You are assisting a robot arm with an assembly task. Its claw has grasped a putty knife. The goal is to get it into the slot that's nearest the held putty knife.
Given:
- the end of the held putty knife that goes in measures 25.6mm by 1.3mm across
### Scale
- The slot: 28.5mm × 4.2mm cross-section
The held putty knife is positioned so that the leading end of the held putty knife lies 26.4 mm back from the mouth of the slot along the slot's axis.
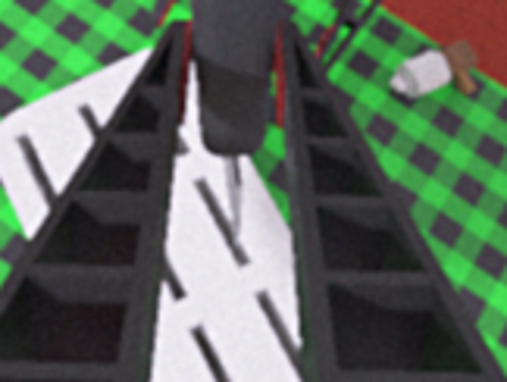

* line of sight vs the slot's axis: 12°
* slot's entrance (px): (222, 220)
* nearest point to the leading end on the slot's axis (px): (224, 198)

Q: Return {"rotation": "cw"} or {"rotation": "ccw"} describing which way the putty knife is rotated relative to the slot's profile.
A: {"rotation": "cw"}

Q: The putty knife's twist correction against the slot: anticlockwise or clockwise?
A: The twist correction is anticlockwise.

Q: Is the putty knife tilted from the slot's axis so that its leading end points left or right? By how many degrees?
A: right, 1°

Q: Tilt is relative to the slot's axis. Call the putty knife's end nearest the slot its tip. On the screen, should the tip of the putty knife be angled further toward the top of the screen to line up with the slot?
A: Yes

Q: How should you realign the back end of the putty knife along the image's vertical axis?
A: Tilt it down
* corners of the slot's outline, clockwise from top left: (192, 180), (205, 174), (252, 261), (239, 268)
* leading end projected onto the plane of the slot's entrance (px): (227, 228)

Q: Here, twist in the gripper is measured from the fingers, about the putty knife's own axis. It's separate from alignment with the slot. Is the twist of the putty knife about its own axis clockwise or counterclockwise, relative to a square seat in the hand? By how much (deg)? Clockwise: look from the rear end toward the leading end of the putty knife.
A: counterclockwise, 8°

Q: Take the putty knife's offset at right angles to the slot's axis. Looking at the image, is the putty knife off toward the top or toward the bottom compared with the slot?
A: It's off toward the bottom of the image.

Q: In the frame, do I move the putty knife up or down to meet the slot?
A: up
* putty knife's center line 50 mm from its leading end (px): (231, 123)
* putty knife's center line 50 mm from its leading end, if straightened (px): (237, 151)
